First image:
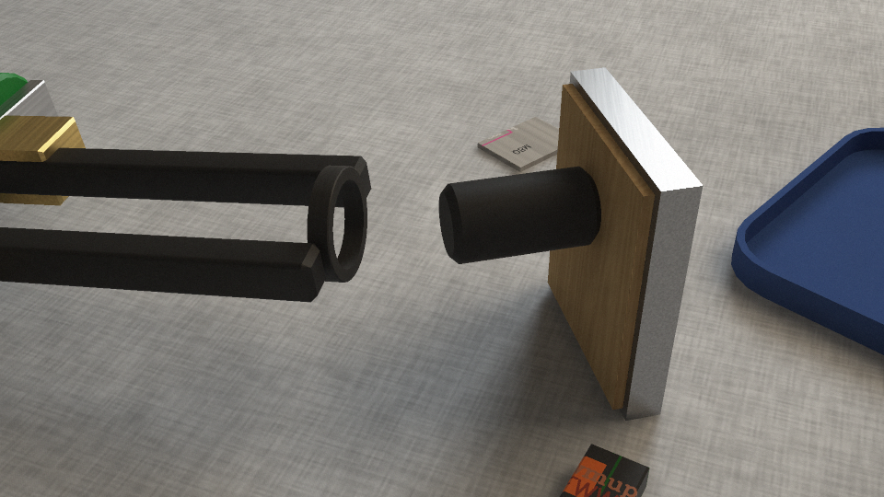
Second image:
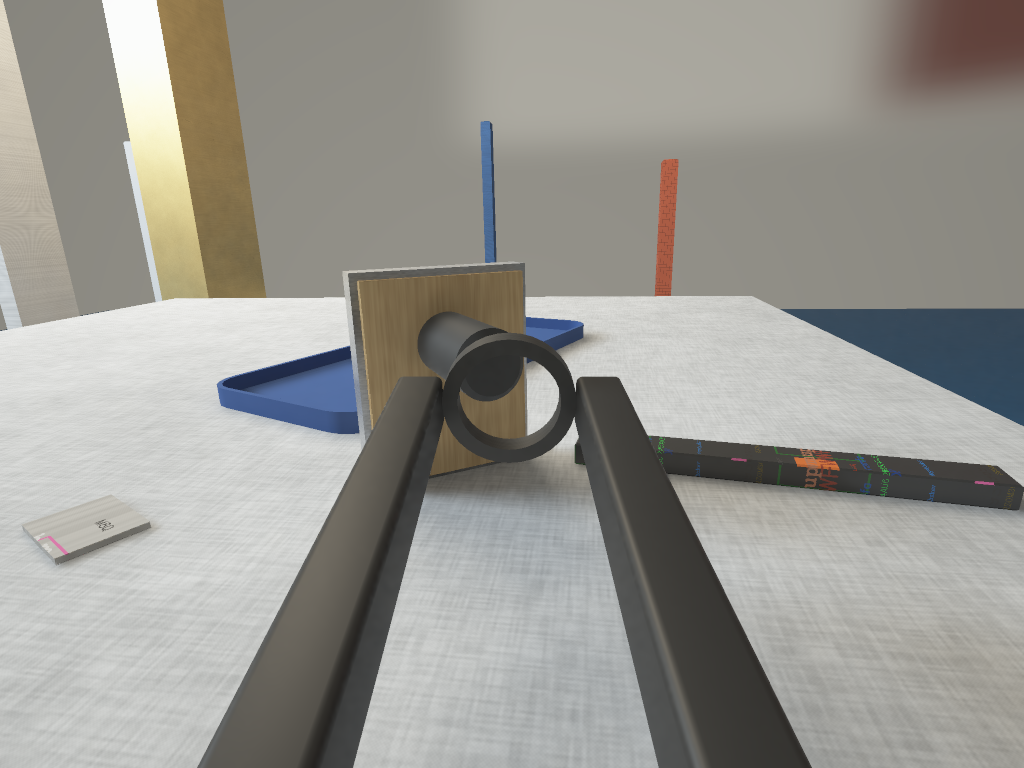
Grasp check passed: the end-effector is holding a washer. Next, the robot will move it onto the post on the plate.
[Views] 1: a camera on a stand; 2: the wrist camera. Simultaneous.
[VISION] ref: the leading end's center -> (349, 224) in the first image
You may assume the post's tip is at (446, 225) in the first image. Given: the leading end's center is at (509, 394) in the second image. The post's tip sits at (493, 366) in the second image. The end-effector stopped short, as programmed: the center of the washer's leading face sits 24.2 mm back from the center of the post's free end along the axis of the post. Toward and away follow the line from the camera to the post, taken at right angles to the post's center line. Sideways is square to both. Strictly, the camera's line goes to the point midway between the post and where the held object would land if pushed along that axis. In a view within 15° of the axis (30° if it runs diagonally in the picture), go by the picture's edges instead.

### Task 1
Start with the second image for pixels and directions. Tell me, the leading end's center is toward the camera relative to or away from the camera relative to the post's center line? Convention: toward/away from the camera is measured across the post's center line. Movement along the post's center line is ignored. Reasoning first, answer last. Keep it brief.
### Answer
The second image: leading end at (509, 394), post at (493, 366)
The first image: leading end at (349, 224), post at (446, 225)
Let g be the gap along the axis, d the offset away from the second image's camera, and s the offset downward in the second image
s ≈ 4.1 mm
In the second image it looks 6.4 mm out along the axis: 0.46 g + 0.89 d - 0.03 s = 6.4
In the first image it looks 24.8 mm out along the axis: 0.98 g - 0.06 d + 0.17 s = 24.8
Solving: g = 24.3 mm, d = -5.2 mm
Final answer: Toward
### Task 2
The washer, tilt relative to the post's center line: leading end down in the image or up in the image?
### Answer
Up
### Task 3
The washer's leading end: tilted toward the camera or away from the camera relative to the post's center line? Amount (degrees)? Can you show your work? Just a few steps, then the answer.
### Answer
Leading end at (509, 394)
10 mm back along its center line: (509, 412)
If it were straight, that would be at (529, 406)
The difference has a component of 11.9 px toward the camera
At about 3.91 px/mm, that's 11.9 / 3.91 = 3.0 mm
Its back end leans asin(3.0 / 10) = 17° that way, so its leading end points away from the camera
Final answer: 17° away
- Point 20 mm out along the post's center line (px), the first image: (369, 235)
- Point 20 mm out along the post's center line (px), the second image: (526, 384)
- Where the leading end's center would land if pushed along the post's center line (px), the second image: (470, 371)
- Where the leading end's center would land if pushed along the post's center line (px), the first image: (440, 211)
